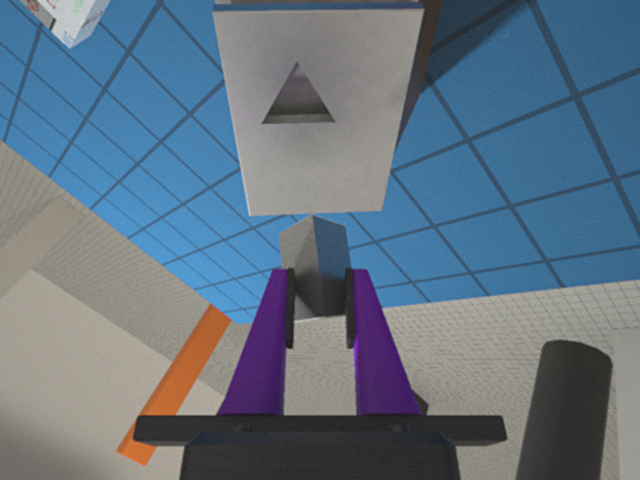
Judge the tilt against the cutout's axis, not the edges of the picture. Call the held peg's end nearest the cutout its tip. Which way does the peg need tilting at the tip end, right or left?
Right

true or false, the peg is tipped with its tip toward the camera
true

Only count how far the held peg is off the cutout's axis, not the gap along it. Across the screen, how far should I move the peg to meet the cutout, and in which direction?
2 mm to the left

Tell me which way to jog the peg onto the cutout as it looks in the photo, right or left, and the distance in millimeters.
Left, 2 millimeters

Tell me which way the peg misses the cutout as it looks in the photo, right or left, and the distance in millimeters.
Right, 2 millimeters

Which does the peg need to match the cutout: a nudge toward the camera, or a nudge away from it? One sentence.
It needs a nudge toward the camera.

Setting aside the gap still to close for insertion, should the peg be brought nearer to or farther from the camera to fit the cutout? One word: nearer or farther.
nearer
